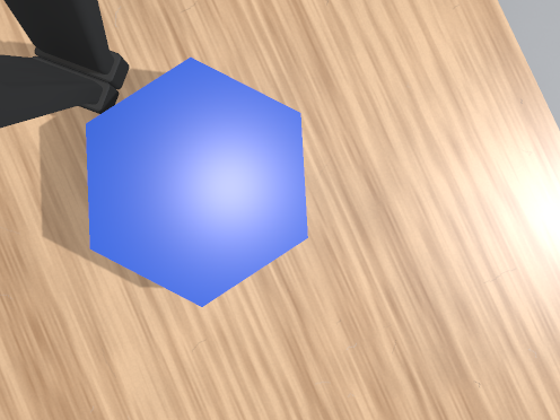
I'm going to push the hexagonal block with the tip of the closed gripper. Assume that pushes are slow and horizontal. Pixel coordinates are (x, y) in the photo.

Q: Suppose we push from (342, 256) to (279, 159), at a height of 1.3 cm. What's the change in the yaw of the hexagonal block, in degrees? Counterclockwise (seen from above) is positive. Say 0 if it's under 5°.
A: 27
